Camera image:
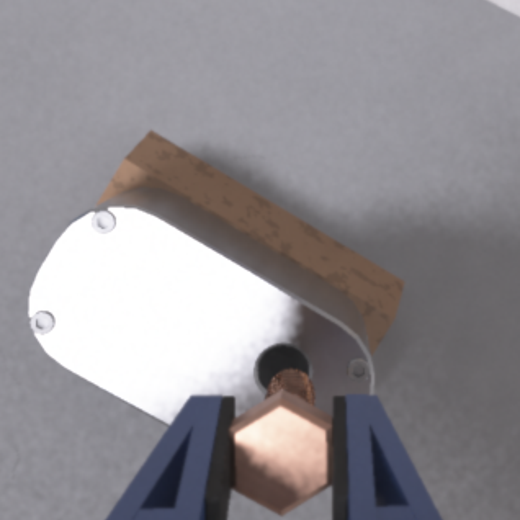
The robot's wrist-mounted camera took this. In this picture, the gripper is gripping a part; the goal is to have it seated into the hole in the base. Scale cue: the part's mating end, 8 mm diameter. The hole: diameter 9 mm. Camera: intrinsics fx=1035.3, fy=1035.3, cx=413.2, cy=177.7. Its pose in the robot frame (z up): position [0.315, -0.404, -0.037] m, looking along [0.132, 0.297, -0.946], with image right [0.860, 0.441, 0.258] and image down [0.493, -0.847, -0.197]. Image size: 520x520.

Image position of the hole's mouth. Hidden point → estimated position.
[283, 371]

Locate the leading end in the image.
[291, 392]

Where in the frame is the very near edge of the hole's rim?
[286, 346]

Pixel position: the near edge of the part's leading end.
[293, 369]

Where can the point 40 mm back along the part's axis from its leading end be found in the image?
[282, 446]

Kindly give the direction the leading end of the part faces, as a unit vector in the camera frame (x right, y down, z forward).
[-0.09, 0.03, 1.00]

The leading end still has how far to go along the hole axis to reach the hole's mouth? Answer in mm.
6.5 mm

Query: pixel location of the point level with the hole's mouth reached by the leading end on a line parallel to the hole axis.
[292, 381]

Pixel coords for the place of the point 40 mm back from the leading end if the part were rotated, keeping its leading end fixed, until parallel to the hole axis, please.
[282, 484]

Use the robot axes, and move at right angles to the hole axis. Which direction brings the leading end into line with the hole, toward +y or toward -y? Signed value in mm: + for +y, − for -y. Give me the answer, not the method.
0.7

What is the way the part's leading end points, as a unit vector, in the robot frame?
[0.07, 0.23, -0.97]

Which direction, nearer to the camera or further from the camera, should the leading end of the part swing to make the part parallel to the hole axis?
nearer

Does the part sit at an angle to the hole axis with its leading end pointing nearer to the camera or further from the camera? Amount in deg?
further, 7 degrees

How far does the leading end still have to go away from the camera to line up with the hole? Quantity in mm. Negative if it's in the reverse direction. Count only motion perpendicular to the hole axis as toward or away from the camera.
-1.6

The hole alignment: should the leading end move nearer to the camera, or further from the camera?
nearer

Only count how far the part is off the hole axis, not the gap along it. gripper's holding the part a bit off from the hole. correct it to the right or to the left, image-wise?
to the left

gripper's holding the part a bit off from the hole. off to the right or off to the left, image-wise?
to the right

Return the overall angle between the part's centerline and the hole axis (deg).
7 degrees
